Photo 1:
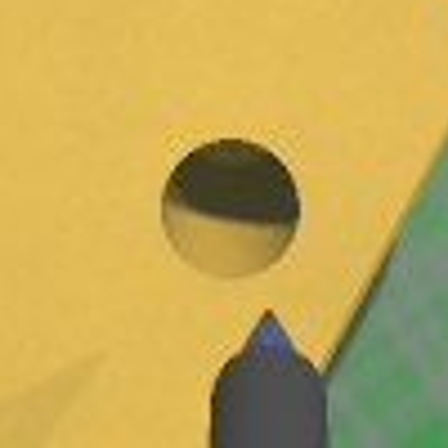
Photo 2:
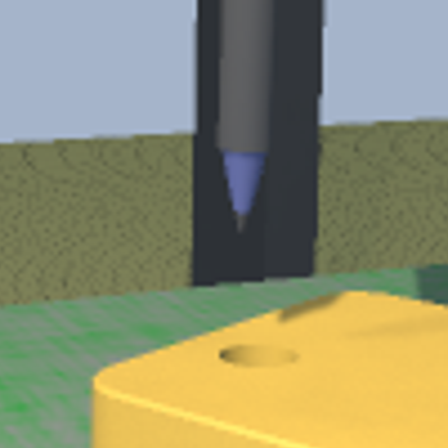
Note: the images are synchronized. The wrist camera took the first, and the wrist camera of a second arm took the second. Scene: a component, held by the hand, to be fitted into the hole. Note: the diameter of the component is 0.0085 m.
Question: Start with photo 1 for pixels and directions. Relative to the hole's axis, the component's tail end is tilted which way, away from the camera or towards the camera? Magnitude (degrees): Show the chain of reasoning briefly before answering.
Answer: If it were straight, the component would be seen about 24° from end-on
It's seen about 26° from end-on
Its tail end leans 26 - 24 = 2° away from the camera, so its leading end points towards the camera
Answer: away, 2 degrees
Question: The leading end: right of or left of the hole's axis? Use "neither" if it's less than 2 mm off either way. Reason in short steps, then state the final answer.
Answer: Leading end at x=268, y=314, hole at x=230, y=209
Gap along the axis ≈ 20.0 mm
Pushed straight in, it lands at x=267, y=215
Its miss has a component of 36.7 px right
Scale that way ≈ 11.05 px/mm
Offset = 36.7 / 11.05 = 3.3 mm
Answer: right
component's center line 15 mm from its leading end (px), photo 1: x=268, y=414
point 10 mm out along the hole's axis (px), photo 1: x=229, y=255
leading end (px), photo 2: x=241, y=231
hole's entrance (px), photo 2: x=258, y=355
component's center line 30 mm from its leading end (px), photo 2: x=248, y=42
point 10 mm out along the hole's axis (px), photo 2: x=260, y=294
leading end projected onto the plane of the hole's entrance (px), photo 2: x=238, y=353
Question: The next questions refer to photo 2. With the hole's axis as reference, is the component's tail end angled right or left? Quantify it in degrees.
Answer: right, 1 degree
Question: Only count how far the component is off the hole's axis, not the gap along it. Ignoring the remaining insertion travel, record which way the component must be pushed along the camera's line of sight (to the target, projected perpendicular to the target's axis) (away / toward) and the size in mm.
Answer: Toward, 1.0 mm
